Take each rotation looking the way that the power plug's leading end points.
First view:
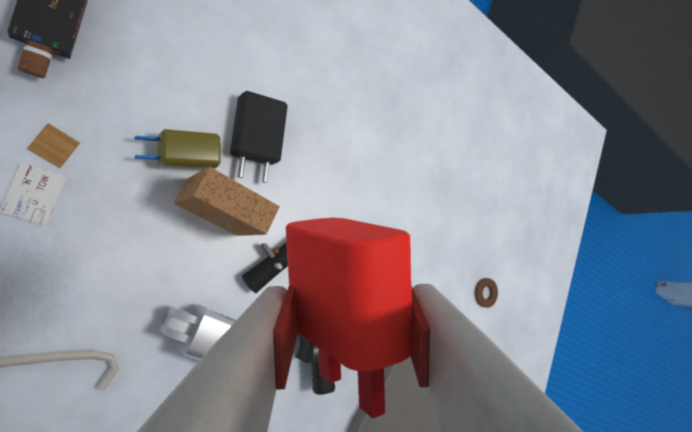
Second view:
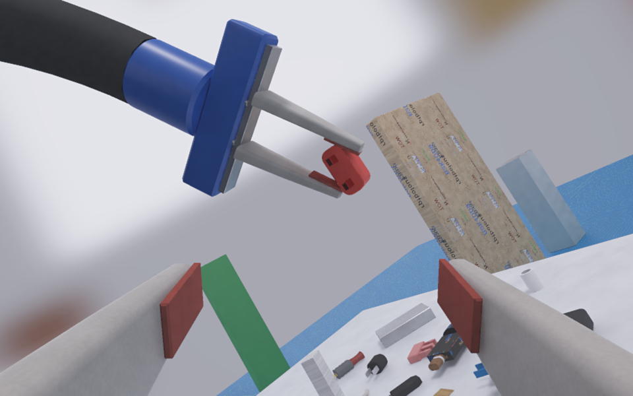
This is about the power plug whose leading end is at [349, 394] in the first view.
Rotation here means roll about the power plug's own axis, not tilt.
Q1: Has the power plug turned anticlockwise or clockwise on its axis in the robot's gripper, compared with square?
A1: anticlockwise
